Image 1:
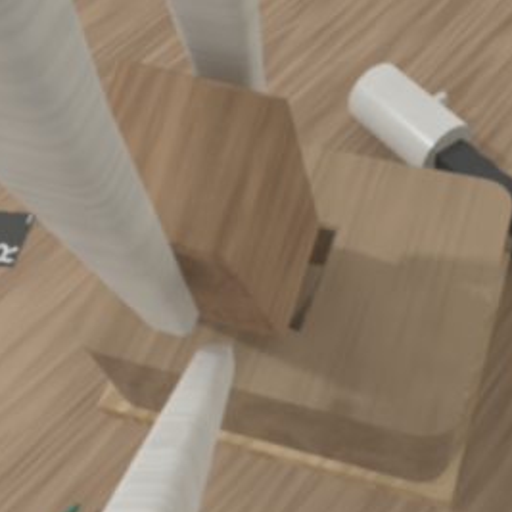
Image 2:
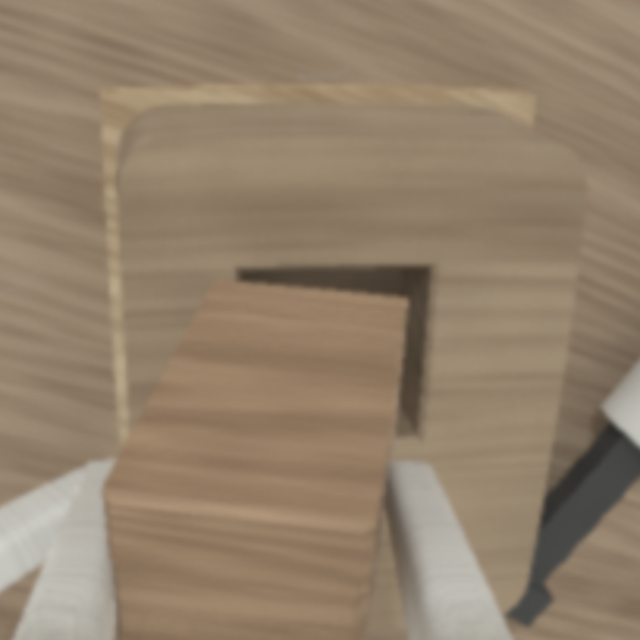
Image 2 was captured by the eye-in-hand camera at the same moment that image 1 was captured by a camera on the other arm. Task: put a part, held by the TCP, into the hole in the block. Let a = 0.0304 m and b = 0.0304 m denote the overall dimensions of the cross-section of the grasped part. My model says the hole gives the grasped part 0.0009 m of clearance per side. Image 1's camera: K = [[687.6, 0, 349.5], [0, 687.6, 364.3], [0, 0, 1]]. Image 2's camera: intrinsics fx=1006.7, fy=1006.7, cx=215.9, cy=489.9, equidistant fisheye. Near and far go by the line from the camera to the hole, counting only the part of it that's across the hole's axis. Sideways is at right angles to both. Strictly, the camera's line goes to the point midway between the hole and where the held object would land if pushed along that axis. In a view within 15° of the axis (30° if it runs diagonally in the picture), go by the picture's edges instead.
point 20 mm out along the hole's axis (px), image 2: [360, 412]
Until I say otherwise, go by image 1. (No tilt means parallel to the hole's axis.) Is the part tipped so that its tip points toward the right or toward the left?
Its tip points toward the right.
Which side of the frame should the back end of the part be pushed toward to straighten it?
Right
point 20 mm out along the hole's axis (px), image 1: [245, 211]
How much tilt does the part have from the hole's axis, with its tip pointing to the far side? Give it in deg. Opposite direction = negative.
17.6
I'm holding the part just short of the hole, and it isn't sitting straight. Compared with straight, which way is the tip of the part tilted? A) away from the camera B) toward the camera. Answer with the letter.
A
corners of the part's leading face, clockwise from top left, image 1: [209, 202], [314, 229], [281, 335], [173, 305]
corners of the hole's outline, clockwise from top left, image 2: [241, 272], [433, 268], [418, 438], [241, 447]
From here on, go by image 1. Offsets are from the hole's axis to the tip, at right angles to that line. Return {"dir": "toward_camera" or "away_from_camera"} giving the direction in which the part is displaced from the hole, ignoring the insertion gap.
{"dir": "toward_camera"}
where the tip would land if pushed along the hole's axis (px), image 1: [248, 280]
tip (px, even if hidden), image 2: [307, 370]
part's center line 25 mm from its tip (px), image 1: [220, 231]
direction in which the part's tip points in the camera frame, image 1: [0.05, 0.17, 0.98]
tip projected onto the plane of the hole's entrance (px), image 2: [302, 356]
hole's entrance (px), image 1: [259, 263]
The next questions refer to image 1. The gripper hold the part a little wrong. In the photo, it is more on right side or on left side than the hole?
Left side
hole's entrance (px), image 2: [335, 359]
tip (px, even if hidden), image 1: [244, 267]
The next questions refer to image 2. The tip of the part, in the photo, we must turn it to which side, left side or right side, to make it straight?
left
